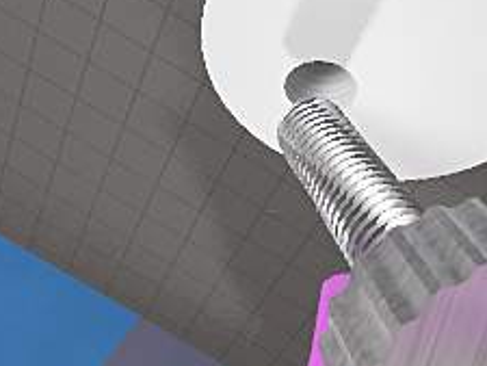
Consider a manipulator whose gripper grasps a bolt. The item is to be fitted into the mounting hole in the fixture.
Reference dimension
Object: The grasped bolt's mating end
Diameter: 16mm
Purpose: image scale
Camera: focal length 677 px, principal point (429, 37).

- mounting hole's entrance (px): (320, 88)
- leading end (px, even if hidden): (309, 127)
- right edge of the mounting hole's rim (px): (357, 92)
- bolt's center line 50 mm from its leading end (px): (406, 263)
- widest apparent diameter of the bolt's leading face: 65 px
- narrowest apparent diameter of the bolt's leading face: 53 px
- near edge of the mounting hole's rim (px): (324, 61)
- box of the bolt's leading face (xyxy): [278, 98, 339, 156]
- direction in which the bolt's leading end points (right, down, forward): [-0.46, -0.34, 0.82]
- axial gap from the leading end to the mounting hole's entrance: 12 mm
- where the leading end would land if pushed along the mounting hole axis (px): (314, 90)

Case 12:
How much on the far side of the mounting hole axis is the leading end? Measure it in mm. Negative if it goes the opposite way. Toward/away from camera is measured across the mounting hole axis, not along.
1

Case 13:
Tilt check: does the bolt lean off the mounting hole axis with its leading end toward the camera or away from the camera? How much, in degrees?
away, 20.1°

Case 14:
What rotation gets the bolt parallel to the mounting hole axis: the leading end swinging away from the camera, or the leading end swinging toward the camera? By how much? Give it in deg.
toward, 20.1°

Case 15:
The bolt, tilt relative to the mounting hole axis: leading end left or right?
left
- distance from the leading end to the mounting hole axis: 2 mm
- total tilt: 29.2°
